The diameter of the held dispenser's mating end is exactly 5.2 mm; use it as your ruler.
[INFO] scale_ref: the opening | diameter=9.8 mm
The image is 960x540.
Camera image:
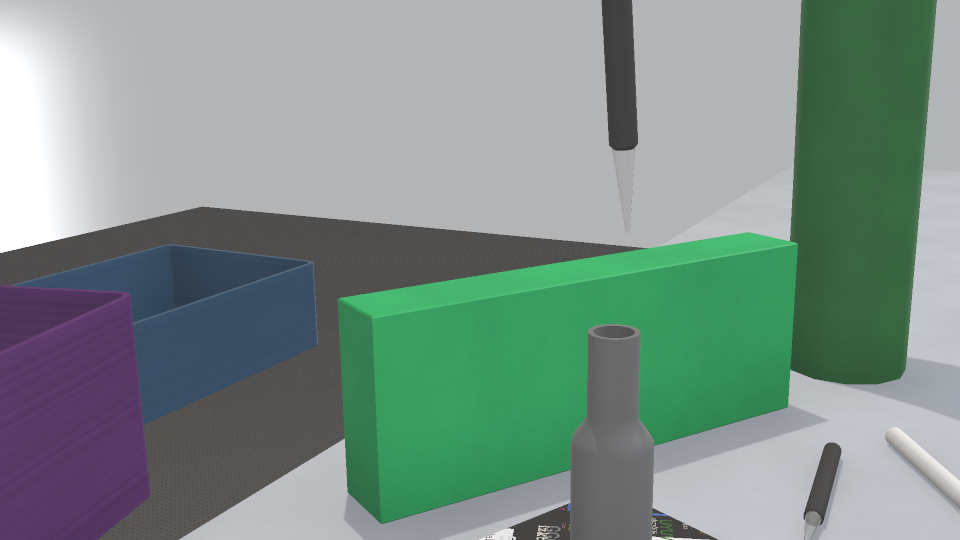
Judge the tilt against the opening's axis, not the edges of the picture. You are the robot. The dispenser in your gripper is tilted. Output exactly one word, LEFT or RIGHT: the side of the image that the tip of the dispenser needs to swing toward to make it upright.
LEFT
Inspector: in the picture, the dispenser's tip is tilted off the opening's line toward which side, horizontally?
Right
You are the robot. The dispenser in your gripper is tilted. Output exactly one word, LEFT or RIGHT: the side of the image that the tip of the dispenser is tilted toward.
RIGHT
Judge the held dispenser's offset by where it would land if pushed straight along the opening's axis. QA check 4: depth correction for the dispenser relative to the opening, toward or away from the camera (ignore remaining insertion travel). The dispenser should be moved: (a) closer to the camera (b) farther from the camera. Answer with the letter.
a
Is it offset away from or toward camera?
Away
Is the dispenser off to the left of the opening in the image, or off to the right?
It's off to the right.
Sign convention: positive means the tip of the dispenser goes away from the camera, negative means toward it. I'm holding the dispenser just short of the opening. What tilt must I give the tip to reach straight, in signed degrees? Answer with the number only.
-4.6
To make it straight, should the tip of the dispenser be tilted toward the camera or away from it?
The tip should be tilted 4.6° toward the camera.
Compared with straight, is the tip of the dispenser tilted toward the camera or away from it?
The tip is tilted 4.6° away from the camera.
